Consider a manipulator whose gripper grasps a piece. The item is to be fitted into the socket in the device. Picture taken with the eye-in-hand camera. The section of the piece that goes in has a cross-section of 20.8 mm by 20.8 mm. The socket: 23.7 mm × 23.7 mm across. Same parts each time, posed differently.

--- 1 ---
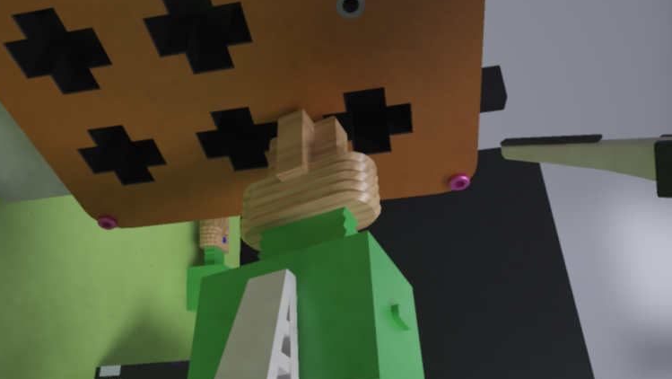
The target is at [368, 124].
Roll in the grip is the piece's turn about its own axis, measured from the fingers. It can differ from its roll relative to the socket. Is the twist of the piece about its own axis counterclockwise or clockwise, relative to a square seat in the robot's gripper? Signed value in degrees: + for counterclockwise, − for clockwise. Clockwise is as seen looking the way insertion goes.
0.0
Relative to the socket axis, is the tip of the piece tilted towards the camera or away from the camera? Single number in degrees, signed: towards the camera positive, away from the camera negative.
3.3
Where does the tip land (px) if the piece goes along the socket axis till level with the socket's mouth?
[308, 133]

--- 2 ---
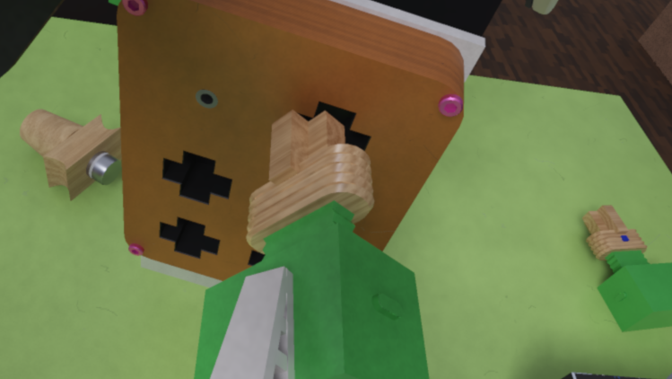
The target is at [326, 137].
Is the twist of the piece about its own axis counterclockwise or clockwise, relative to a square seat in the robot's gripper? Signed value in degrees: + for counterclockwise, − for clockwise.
14.9
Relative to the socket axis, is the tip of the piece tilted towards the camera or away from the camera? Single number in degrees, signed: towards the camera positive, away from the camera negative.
1.8
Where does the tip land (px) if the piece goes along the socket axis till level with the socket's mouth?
[311, 122]

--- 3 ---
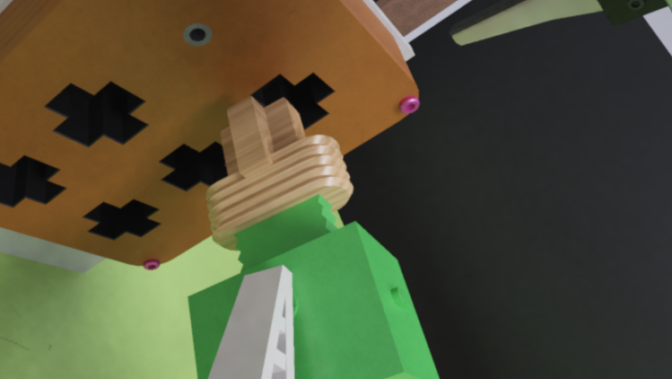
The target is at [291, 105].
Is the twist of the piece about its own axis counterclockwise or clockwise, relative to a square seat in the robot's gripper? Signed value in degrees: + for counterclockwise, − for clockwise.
0.8
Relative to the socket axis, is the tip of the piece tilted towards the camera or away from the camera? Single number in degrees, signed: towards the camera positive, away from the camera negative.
1.3
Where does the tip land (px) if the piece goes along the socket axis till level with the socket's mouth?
[254, 100]

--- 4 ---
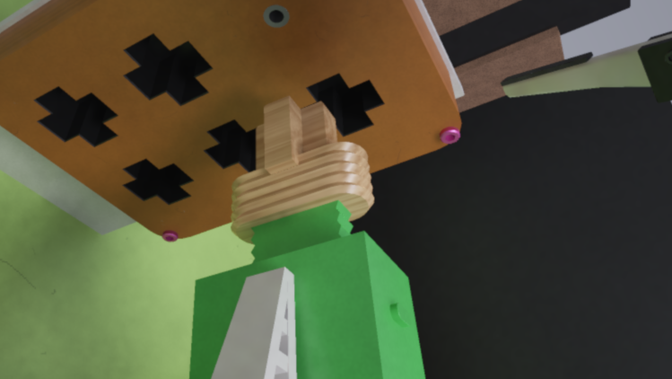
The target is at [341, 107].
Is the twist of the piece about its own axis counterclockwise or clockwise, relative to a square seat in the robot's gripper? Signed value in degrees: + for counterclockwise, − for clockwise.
0.0
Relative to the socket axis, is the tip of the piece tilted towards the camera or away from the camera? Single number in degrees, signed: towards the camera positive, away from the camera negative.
5.2
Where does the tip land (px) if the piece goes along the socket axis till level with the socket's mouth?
[295, 83]

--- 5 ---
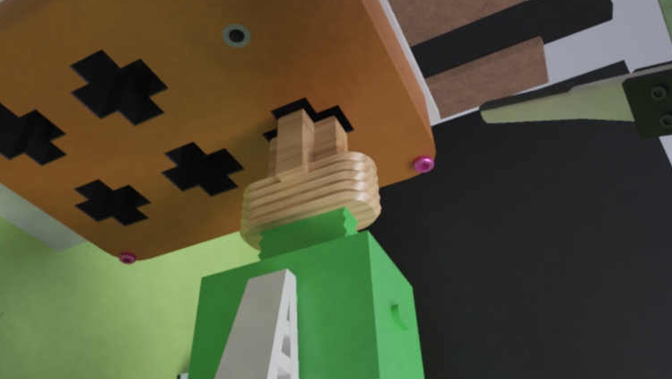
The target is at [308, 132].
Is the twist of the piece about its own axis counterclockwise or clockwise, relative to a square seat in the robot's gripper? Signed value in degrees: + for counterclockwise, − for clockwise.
0.0
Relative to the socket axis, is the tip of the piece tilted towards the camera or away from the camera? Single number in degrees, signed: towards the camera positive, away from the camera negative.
0.0
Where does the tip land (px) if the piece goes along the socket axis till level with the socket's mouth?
[308, 132]
